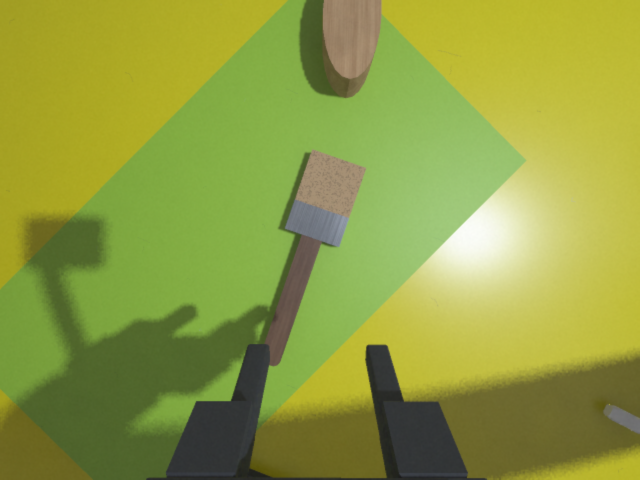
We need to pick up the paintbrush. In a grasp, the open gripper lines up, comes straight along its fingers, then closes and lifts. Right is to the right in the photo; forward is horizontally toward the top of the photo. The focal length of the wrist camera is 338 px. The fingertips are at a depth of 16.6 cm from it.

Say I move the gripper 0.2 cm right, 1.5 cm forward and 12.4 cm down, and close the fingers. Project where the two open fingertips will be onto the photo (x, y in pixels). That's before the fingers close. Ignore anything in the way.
(293, 286) and (347, 286)

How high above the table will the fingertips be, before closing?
0.9 cm

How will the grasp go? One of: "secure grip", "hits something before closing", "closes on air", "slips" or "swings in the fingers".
hits something before closing

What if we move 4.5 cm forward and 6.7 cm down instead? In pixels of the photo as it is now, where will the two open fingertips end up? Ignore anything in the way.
(284, 254) and (352, 254)

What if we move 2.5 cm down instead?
(276, 337) and (359, 337)
